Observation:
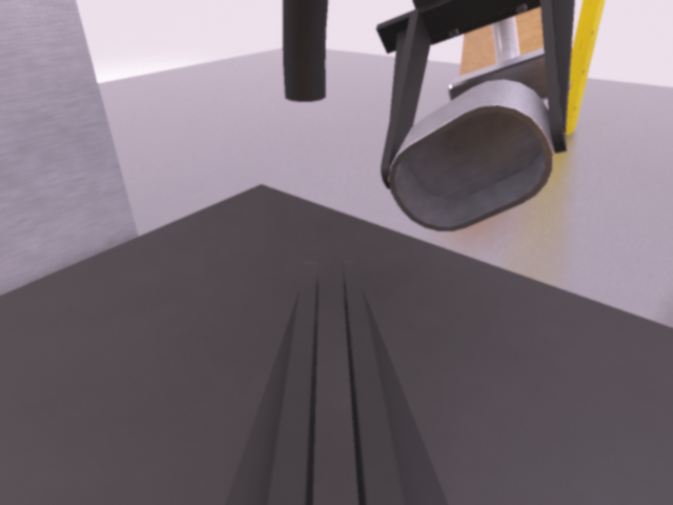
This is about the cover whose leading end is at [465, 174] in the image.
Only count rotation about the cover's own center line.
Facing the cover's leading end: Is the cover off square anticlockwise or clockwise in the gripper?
anticlockwise

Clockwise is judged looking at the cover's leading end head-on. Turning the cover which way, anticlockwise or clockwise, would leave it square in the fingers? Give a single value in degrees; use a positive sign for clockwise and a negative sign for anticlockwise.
+16

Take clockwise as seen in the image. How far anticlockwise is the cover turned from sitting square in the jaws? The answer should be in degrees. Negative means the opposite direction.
+16

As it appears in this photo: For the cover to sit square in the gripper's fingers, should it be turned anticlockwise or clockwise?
clockwise
